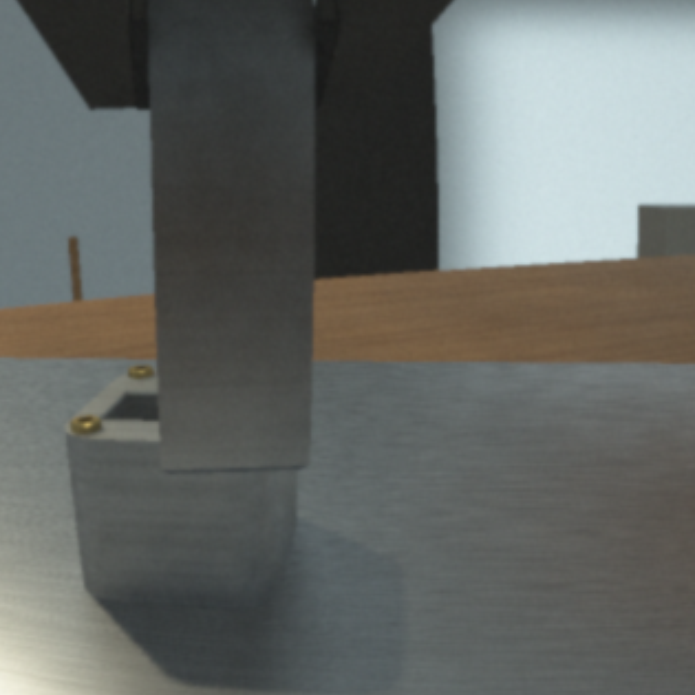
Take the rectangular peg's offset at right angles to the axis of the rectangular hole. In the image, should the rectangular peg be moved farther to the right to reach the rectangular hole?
No

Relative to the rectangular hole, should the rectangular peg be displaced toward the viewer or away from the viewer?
Away from the viewer

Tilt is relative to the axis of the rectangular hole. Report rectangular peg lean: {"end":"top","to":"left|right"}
{"end":"top","to":"right"}

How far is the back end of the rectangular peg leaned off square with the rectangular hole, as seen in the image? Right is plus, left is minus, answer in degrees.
2°

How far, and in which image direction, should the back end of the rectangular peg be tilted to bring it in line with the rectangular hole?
2° to the left

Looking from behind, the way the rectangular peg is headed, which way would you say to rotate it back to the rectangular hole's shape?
Clockwise.

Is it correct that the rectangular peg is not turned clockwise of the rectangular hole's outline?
Yes
